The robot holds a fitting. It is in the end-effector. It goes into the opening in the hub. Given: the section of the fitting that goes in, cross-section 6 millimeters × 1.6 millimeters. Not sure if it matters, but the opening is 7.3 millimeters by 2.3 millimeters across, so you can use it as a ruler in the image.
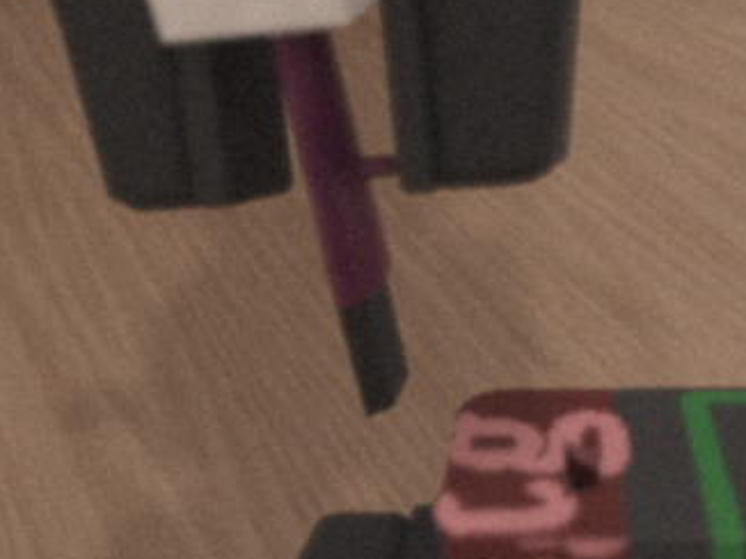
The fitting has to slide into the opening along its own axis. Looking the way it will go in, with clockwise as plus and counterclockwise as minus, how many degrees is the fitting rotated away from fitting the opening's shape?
+8°
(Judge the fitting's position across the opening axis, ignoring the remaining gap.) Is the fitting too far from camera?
Yes
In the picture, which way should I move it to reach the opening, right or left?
right
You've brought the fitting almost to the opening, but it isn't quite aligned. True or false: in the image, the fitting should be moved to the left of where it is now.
False
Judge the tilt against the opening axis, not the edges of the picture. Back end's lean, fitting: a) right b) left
b
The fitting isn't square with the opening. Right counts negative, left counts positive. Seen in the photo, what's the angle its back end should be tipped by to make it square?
-8°
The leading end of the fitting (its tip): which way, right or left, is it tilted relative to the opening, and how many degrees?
Right, 8°
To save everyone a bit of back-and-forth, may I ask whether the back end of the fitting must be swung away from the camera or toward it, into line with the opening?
Away
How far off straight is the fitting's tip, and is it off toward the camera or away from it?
11°, away from the camera
